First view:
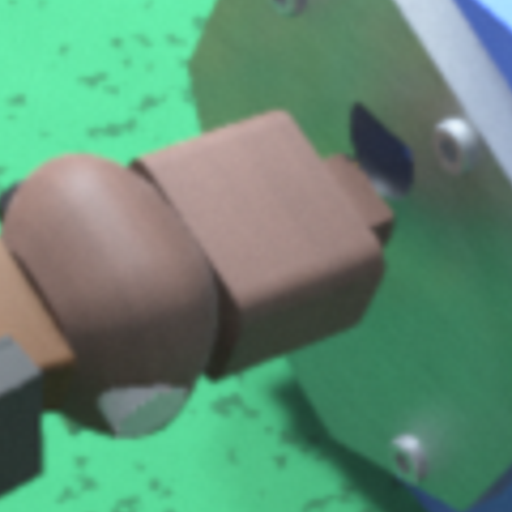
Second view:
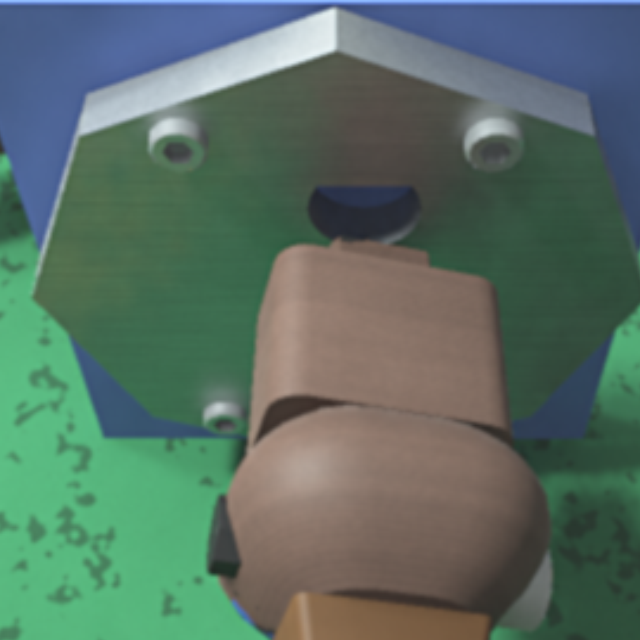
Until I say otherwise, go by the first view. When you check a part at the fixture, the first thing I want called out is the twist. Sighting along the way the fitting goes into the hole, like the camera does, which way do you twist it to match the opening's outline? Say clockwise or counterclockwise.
counterclockwise

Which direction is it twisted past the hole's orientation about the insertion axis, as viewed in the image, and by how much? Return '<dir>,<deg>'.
clockwise,14.8

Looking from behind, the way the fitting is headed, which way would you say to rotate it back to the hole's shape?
Counterclockwise.

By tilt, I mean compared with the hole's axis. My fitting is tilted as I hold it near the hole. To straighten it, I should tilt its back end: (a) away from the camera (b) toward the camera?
a

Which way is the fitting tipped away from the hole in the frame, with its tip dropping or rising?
dropping

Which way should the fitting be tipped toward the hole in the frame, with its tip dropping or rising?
rising

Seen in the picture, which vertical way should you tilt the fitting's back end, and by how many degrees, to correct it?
Down, 2.7°

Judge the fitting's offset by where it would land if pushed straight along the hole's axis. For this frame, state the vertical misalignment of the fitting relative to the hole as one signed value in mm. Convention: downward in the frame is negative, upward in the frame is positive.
-5.4 mm

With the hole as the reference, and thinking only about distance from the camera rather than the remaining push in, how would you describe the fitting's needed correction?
Closer to the camera

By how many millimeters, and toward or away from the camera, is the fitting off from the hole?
4.0 mm away from the camera.
